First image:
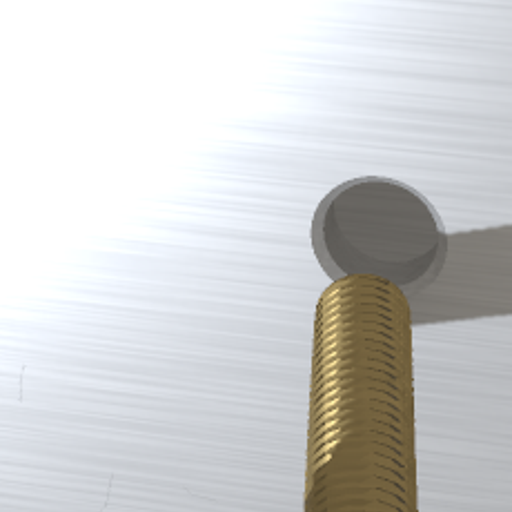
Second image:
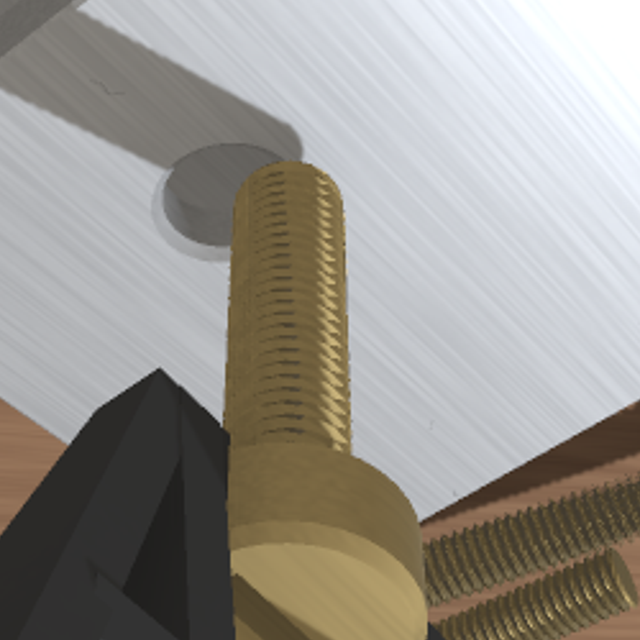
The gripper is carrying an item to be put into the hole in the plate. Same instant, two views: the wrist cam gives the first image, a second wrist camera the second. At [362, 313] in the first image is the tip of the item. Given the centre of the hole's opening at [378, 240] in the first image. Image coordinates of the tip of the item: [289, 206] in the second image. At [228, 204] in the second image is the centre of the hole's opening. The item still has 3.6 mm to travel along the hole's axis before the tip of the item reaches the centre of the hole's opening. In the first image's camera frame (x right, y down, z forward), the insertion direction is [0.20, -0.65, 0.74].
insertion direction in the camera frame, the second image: [-0.10, -0.77, 0.64]
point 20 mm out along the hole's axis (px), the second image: [254, 403]
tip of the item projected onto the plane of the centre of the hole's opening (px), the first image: [370, 291]

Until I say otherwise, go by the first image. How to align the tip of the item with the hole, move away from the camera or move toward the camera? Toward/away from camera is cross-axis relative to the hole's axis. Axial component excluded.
toward

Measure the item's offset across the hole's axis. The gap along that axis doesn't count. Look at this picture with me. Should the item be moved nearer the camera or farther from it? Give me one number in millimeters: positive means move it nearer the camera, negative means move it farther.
+5 mm
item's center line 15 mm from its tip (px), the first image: [361, 421]
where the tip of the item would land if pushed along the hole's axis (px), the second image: [283, 174]

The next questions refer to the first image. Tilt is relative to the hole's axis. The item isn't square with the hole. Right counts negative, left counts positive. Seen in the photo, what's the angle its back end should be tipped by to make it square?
10°

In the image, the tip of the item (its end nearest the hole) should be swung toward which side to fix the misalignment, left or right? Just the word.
right
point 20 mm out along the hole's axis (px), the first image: [326, 376]
